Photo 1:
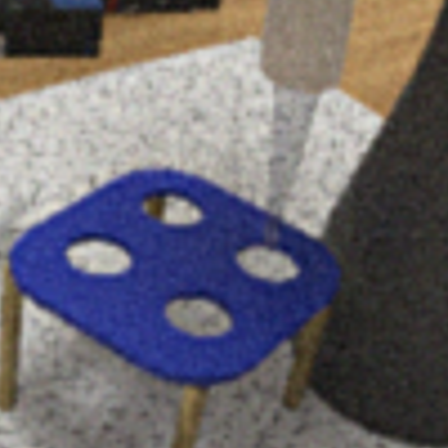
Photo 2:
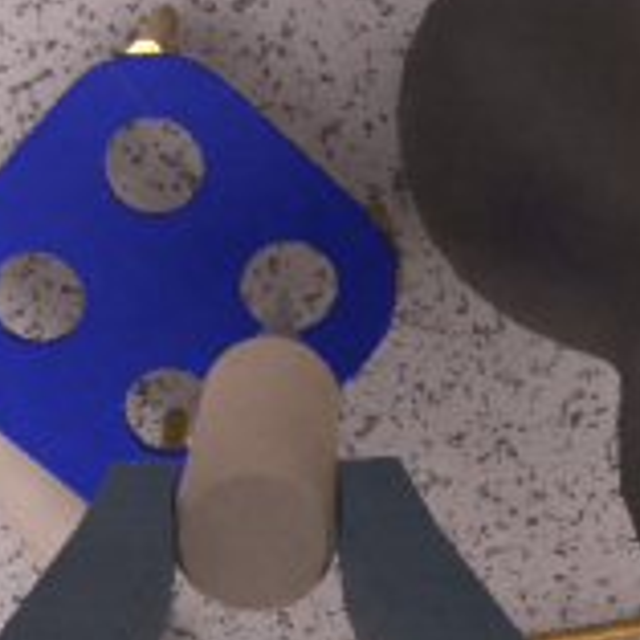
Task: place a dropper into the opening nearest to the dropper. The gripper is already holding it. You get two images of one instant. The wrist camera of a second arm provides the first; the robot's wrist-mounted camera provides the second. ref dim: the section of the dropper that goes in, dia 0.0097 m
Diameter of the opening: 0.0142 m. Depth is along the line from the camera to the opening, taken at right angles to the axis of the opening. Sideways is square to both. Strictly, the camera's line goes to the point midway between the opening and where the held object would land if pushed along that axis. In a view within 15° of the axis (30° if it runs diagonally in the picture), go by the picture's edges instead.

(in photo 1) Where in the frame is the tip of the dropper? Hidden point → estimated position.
(268, 251)

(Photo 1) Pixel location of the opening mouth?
(268, 259)

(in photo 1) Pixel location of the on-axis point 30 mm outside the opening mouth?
(296, 141)

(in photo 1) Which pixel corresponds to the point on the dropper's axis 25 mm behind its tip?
(286, 152)

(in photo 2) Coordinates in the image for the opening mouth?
(289, 288)

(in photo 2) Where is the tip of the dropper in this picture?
(284, 296)

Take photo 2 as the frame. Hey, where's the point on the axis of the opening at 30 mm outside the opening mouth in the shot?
(290, 356)

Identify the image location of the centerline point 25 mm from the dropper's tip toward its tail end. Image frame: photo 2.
(277, 351)

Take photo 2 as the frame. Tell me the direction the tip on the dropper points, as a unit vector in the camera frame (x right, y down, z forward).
[0.06, -0.39, 0.92]

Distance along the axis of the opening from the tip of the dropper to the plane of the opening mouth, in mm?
2 mm

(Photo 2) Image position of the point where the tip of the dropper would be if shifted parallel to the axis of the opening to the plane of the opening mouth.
(284, 291)

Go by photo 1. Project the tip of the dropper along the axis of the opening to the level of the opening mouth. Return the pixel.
(265, 260)

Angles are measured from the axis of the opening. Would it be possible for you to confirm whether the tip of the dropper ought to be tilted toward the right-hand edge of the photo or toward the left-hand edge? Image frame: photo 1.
It ought to be tilted toward the left-hand edge.

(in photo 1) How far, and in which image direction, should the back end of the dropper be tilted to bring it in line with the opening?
2° to the right

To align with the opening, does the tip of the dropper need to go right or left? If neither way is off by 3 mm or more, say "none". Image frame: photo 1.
none

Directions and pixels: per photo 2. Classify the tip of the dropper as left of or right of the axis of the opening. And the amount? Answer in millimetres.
1 mm left
